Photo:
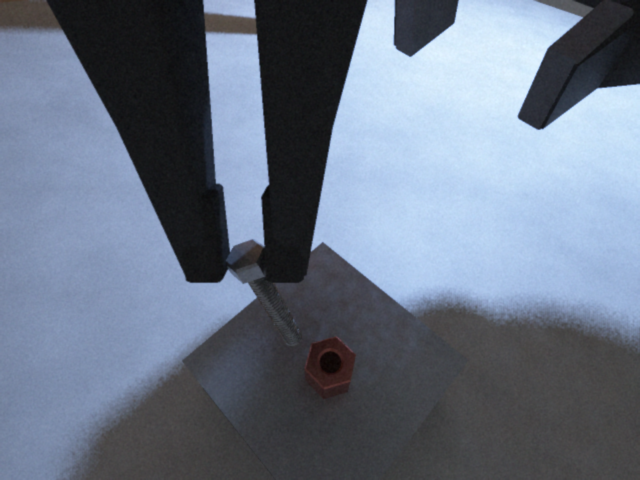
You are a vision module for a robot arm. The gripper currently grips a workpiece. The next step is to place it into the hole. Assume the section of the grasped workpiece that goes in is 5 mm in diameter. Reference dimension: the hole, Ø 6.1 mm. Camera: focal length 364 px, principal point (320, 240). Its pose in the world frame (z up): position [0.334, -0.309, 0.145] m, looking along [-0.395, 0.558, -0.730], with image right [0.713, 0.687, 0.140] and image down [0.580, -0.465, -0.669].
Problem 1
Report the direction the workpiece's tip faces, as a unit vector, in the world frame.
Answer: [0.27, 0.24, -0.93]

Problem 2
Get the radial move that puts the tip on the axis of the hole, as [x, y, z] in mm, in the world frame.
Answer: [9.8, 4.2, 0.8]

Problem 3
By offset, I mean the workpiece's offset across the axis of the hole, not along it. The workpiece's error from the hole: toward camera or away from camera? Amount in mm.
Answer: Away from camera, 4.4 mm.

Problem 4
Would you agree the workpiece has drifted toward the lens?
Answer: No

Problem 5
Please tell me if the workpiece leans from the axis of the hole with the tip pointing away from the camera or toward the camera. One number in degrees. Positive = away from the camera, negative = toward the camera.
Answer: -10

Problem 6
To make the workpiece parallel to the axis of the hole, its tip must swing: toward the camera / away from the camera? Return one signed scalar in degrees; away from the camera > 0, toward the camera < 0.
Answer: 10

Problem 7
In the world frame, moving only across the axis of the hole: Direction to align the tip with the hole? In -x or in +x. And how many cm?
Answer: 0.98 cm +x

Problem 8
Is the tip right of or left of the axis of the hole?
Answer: Left

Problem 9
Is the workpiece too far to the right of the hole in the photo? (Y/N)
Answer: N

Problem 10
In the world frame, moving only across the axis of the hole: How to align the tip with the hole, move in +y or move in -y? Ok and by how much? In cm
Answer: 0.42 cm +y

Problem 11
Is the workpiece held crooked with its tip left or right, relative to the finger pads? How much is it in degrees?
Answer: 13° right

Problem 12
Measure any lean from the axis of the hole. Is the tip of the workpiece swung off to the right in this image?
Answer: Yes.

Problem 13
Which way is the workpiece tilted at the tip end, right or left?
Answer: Right

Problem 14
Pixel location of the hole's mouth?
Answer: (330, 361)

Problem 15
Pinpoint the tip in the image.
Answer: (293, 338)

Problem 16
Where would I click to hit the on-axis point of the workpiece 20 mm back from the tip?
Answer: (269, 295)

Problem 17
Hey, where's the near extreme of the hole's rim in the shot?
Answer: (331, 372)

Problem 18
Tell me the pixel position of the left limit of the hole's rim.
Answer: (319, 362)

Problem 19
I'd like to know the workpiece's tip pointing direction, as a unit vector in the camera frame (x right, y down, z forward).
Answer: [0.23, 0.67, 0.71]

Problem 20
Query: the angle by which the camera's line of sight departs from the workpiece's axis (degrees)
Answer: 33

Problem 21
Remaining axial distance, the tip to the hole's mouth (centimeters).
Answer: 0.79 cm

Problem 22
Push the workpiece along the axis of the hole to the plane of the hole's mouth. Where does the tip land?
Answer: (295, 347)

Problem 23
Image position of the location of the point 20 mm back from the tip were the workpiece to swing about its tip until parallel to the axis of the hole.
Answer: (288, 307)

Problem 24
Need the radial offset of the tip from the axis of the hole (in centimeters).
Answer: 1.06
